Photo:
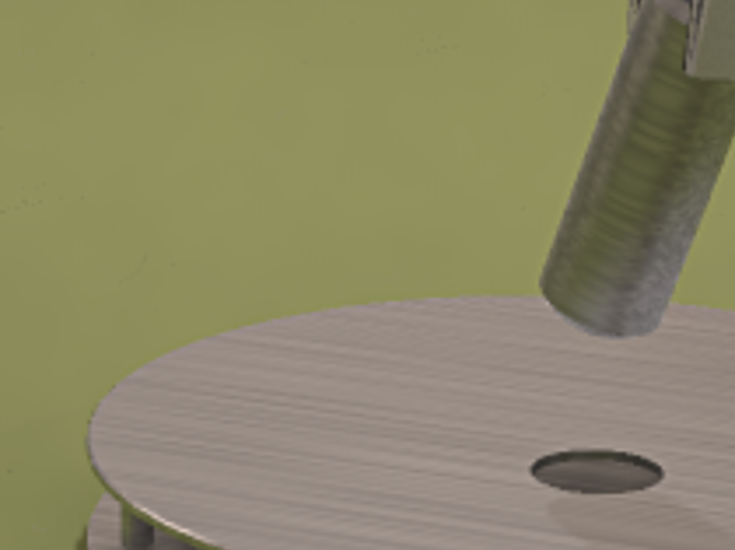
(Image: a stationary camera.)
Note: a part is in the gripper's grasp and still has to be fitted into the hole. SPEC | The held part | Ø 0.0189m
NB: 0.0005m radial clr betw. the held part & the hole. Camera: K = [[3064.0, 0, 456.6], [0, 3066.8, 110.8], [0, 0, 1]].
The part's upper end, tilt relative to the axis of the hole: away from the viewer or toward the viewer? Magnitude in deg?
14° toward

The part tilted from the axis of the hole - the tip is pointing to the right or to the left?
left
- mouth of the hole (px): [597, 471]
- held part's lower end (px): [596, 310]
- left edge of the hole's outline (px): [530, 469]
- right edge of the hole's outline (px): [664, 473]
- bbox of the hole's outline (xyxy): [530, 449, 663, 494]
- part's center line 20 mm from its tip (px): [640, 195]
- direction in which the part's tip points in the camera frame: [-0.29, 0.85, 0.44]
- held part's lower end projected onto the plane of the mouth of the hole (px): [591, 475]
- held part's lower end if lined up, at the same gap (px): [601, 306]
